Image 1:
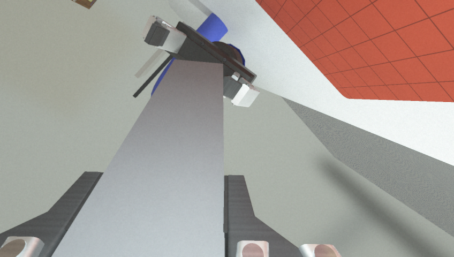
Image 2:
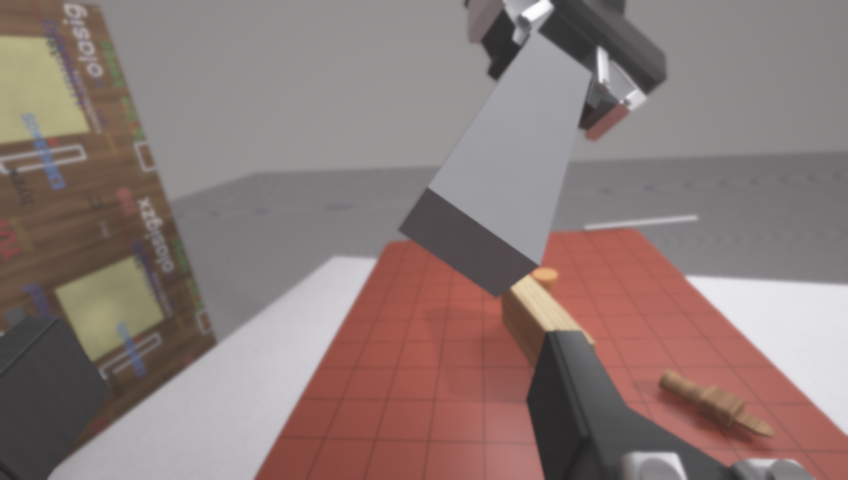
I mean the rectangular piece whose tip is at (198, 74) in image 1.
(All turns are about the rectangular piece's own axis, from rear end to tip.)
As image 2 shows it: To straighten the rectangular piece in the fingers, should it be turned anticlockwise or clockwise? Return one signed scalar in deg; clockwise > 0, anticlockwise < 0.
3.6
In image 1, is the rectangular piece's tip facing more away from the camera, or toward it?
away
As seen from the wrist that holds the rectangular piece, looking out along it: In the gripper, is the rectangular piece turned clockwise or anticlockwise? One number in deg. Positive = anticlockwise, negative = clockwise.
-3.6
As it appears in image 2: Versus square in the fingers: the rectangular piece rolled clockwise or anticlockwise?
anticlockwise
